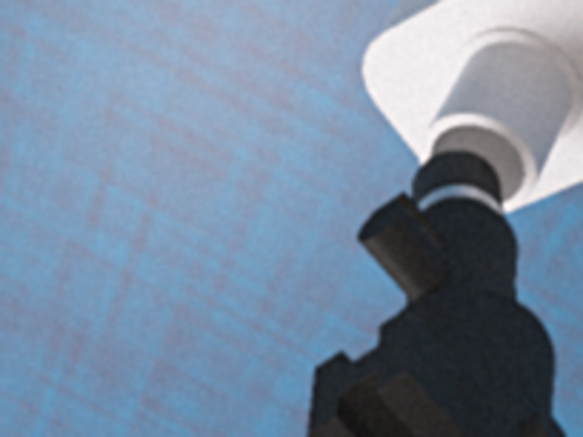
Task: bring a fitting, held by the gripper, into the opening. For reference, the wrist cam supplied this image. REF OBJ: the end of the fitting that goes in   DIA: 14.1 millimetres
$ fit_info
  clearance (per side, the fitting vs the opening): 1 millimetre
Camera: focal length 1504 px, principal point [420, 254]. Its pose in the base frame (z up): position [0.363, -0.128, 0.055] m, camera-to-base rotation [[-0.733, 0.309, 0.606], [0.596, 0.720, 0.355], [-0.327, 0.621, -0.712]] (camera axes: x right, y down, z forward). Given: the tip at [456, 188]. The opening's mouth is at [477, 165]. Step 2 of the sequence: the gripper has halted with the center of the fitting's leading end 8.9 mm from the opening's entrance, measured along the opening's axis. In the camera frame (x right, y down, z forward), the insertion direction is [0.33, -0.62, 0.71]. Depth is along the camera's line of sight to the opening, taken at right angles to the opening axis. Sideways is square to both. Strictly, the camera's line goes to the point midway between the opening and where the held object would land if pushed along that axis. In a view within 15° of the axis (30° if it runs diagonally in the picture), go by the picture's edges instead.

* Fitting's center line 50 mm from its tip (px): [464, 359]
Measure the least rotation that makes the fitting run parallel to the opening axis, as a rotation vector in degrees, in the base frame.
[2, 23, 0]
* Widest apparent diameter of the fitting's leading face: 85 px
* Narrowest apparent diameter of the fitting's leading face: 76 px
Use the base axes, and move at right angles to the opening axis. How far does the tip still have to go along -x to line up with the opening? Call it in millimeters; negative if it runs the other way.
-0.5
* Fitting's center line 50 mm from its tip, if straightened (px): [339, 410]
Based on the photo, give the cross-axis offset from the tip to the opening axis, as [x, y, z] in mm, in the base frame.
[0.5, 1.8, 0.0]
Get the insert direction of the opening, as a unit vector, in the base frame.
[0.00, 0.00, -1.00]
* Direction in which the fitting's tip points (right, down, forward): [0.00, -0.47, 0.88]
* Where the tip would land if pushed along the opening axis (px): [473, 156]
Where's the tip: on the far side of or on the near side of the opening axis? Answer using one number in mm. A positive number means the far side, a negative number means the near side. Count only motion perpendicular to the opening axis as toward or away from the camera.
-1.3
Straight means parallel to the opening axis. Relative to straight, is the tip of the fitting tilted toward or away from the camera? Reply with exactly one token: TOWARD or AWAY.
AWAY
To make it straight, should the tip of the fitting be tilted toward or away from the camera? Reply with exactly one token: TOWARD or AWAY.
TOWARD
